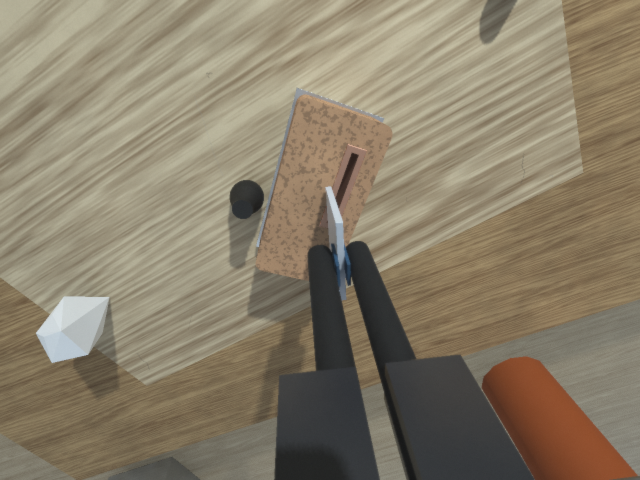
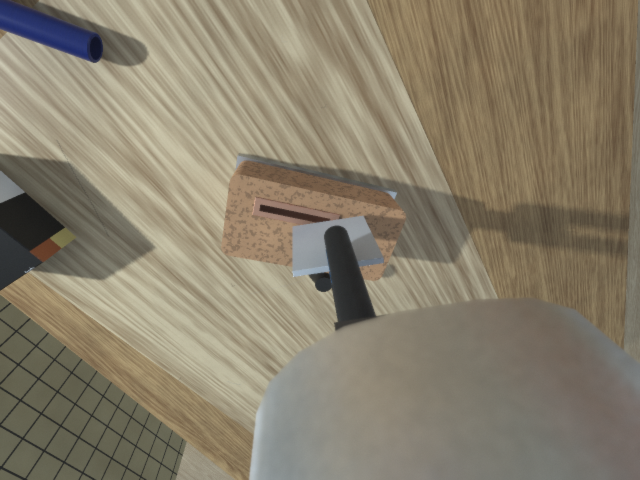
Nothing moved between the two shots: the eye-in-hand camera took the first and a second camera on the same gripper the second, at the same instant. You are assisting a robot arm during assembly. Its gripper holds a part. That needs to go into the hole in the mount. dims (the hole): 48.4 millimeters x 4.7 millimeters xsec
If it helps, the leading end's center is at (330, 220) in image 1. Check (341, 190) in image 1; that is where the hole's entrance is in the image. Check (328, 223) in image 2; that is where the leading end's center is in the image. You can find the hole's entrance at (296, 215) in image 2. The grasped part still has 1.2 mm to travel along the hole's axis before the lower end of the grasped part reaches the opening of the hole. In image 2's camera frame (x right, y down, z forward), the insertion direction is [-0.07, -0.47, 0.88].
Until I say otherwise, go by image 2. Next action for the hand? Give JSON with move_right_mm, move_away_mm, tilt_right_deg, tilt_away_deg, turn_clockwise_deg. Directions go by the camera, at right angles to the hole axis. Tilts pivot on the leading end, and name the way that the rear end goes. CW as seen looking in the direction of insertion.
{"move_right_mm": -20.0, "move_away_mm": -8.2, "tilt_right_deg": 0, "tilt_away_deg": 0, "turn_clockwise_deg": 22}
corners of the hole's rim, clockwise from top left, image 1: (351, 152), (358, 154), (333, 224), (326, 222)
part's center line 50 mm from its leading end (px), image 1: (340, 260)
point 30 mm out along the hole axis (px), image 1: (349, 208)
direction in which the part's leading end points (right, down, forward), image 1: [-0.08, -0.47, 0.88]
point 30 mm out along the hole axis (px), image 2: (297, 236)
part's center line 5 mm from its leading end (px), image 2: (329, 226)
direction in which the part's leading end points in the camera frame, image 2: [-0.07, -0.47, 0.88]
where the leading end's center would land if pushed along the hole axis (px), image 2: (328, 222)
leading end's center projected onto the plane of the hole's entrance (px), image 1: (330, 220)
